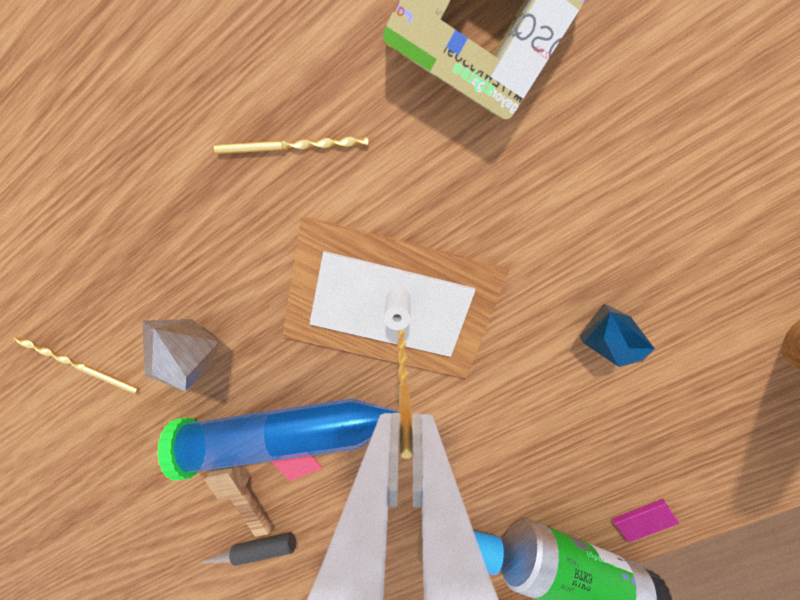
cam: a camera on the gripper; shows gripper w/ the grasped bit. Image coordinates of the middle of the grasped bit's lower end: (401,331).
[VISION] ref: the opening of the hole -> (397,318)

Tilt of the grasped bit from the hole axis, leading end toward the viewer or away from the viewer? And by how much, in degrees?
2° toward
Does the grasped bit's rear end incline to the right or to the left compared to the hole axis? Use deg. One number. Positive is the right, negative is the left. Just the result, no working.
3
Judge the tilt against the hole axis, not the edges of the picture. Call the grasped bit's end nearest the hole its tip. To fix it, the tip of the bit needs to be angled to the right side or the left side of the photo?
It needs to be angled to the right side.
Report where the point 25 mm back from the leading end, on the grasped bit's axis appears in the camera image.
(403,371)
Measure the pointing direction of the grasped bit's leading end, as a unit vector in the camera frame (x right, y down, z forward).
[-0.02, -0.49, 0.87]
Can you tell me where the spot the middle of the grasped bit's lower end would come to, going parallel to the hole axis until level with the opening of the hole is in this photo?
(402,319)
